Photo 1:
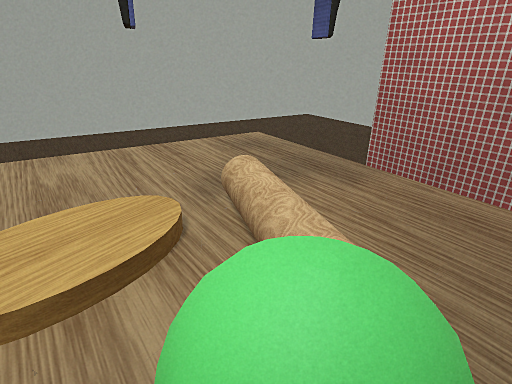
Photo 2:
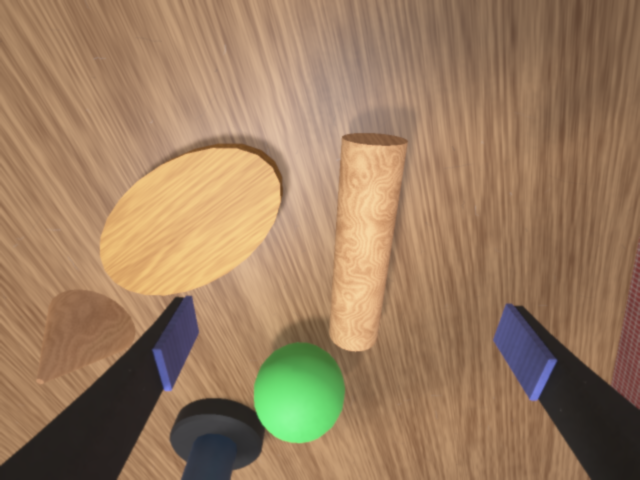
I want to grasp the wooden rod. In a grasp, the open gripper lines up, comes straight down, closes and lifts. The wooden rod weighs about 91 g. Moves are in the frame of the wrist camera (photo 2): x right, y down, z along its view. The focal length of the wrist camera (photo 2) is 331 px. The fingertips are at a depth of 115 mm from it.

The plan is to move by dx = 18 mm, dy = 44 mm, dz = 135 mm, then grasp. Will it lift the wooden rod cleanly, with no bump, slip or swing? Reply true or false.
true

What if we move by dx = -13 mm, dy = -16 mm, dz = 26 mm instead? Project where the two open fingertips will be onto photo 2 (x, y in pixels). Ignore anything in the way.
(188, 262) and (433, 268)

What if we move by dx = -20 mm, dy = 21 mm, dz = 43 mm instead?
(187, 338) and (407, 344)
